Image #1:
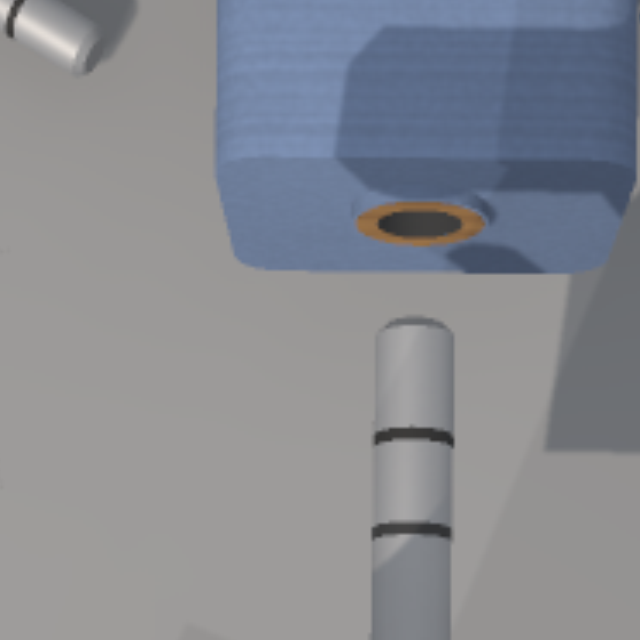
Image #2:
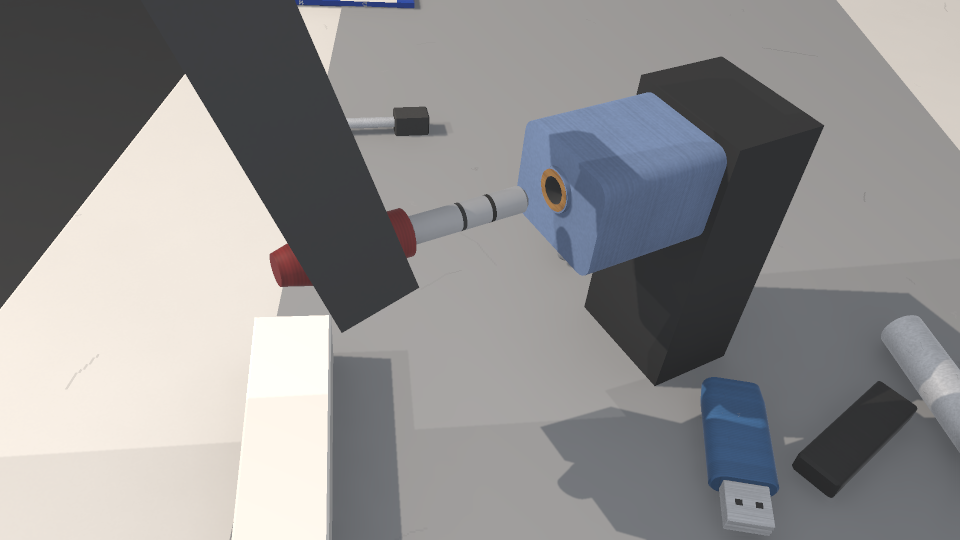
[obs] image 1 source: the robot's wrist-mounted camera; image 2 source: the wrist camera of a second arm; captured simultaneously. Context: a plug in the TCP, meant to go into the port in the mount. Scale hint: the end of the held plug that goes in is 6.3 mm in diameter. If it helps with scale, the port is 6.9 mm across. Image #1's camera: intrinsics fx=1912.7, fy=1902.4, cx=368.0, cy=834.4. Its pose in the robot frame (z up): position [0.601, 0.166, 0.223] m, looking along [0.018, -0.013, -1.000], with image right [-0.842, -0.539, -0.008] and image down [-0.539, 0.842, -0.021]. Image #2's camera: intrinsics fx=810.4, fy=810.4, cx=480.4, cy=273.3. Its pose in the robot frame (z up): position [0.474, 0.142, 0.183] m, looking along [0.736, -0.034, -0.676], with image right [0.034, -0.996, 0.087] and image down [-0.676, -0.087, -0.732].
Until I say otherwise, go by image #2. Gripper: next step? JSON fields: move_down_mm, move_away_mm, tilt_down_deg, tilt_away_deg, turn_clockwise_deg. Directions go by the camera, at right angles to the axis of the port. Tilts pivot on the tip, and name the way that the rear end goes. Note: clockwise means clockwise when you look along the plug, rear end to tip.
{"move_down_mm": 0.2, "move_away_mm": -0.2, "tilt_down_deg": 0, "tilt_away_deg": 0, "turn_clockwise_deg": 0}
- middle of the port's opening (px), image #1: (419, 224)
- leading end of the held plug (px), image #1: (415, 324)
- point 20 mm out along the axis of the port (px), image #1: (416, 470)
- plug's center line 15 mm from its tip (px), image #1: (412, 510)
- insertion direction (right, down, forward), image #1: [0.01, -1.00, 0.02]
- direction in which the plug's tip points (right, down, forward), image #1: [0.02, -1.00, 0.02]
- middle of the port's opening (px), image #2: (553, 190)
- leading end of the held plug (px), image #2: (523, 198)
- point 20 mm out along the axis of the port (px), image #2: (479, 211)
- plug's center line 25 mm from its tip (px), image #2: (426, 226)
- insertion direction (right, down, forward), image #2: [0.86, -0.28, 0.42]
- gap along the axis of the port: 8.2 mm
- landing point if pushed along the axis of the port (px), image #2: (552, 189)
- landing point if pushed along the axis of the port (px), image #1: (416, 223)
